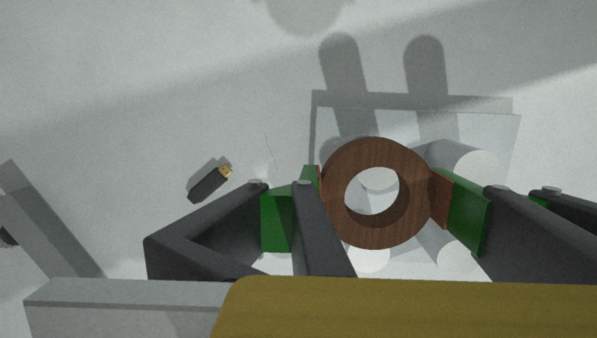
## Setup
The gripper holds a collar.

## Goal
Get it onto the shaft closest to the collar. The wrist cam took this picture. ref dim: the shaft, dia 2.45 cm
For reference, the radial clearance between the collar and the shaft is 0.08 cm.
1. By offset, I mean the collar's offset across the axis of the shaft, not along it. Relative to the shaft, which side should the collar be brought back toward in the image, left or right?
Right
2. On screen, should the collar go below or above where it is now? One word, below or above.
above
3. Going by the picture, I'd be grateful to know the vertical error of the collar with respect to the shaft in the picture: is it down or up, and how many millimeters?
Down, 2.4 mm
